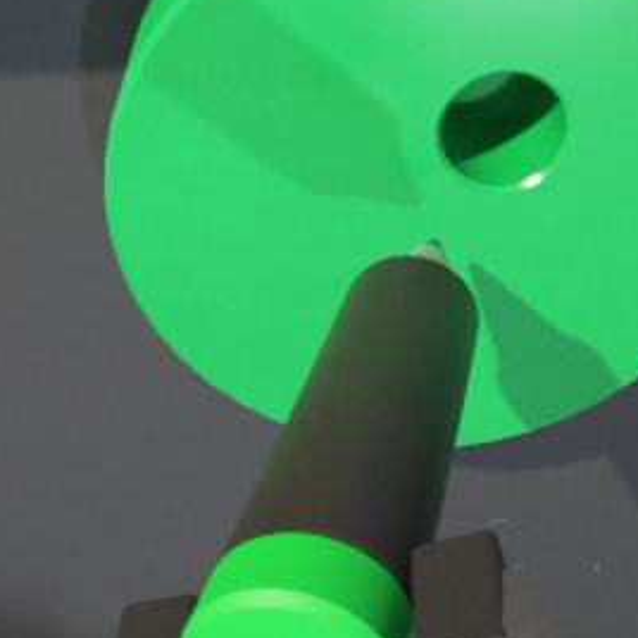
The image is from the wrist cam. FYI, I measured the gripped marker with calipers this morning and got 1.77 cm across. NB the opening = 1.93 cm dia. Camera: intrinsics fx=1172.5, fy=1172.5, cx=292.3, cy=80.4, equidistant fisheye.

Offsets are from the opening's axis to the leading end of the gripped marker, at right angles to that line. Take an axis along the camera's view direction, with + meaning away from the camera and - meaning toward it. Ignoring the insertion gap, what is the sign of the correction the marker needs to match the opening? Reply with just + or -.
-
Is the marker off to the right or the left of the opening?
It's off to the left.
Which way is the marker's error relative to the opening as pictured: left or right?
Left
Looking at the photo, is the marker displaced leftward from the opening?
Yes
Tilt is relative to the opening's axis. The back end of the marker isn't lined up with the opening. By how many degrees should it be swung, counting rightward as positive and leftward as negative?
+9°
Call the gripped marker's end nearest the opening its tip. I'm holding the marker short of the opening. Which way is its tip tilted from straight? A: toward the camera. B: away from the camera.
B
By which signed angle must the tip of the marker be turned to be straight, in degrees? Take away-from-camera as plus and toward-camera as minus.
-15°
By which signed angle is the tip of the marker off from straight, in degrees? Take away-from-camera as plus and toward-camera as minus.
+15°
